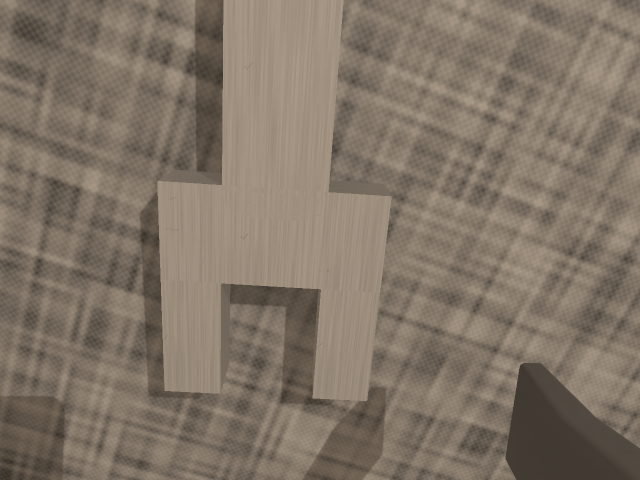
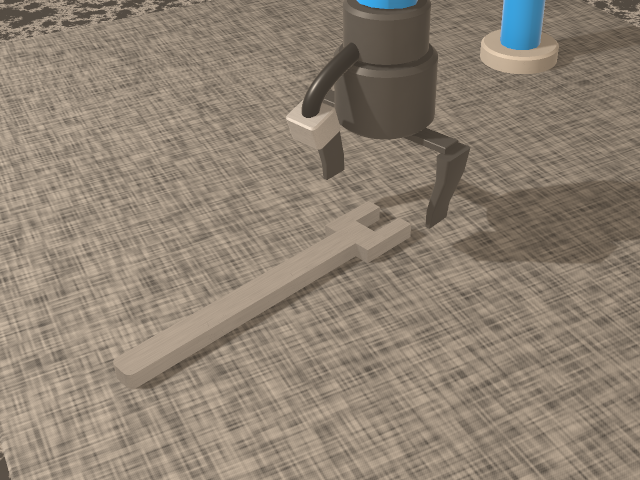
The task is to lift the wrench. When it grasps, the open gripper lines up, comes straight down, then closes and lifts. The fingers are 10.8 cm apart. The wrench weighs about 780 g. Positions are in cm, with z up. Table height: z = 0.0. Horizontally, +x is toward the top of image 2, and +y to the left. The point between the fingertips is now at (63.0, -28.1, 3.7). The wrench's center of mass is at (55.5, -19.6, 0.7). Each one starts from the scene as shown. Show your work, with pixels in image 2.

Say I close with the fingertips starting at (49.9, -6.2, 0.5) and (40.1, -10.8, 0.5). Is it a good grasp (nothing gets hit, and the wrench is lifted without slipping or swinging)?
Open fingertips: (101, 333) and (141, 430)
Their height above the table: 0.5 cm
Way in: clear.
The fingers overlap it by 0.9 cm from their tips.
Width at the pads: 2.4 cm
Once gripped, the pads press on it about 10° from head-on.
Weight: about 780 g
Center of mass: (281, 281), 14.7 cm horizontally from the middle of where it's gripped
That's more twist than the pads can resist.
Answer: No

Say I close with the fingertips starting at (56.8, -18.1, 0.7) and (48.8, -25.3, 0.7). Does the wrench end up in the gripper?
Open fingertips: (263, 272) and (355, 336)
Their height above the table: 0.7 cm
Way in: clear.
The fingers overlap it by 0.7 cm from their tips.
Width at the pads: 2.2 cm
Once gripped, the pads press on it head-on.
Weight: about 780 g
Center of mass: (281, 281), 0.2 cm horizontally from the middle of where it's gripped
The pads can hold that.
Answer: Yes

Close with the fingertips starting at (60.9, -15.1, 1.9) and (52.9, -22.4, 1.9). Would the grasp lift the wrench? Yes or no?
Open fingertips: (230, 231) and (315, 289)
Their height above the table: 1.9 cm
Way in: clear.
Between the pads: nothing. They close 0.5 cm short of it.
Answer: No

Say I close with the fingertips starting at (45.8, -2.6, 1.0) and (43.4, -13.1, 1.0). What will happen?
Open fingertips: (39, 366) and (181, 388)
Their height above the table: 1.0 cm
Way in: clear.
The fingers overlap it by 0.3 cm from their tips.
They meet a corner or a slope.
That's too steep for friction to hold.
Answer: It slips out as the fingers close.

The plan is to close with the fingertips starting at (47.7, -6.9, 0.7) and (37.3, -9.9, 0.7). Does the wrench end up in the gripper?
Open fingertips: (104, 350) and (120, 460)
Their height above the table: 0.7 cm
Way in: clear.
The fingers overlap it by 0.6 cm from their tips.
They only catch its edge, so the first finger pushes it aside.
Answer: No
